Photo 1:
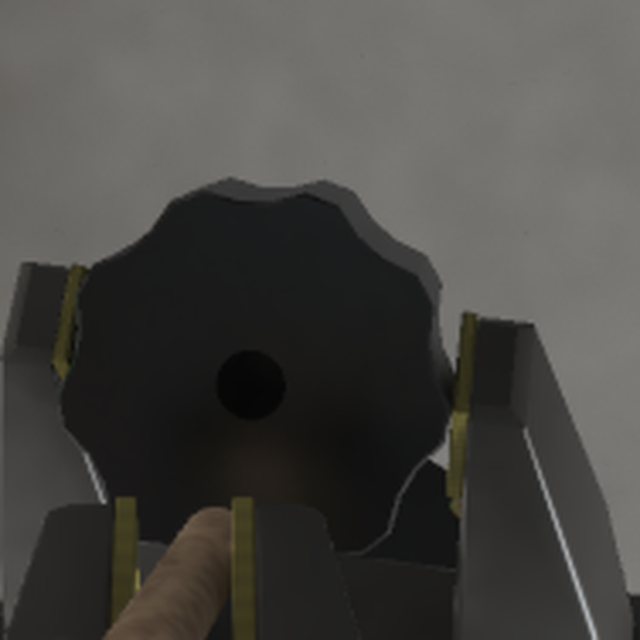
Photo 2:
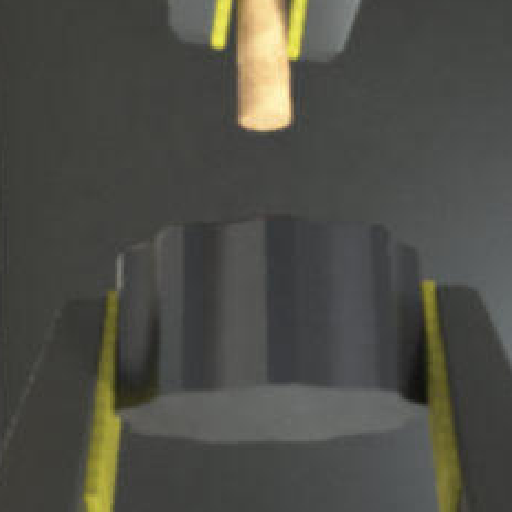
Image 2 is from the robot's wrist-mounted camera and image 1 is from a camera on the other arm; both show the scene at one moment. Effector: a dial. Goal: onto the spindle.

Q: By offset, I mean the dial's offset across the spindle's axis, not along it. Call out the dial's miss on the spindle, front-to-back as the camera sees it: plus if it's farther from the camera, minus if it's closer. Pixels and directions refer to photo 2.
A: +9 mm
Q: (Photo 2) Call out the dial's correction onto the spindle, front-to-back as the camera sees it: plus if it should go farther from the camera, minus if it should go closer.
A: -9 mm
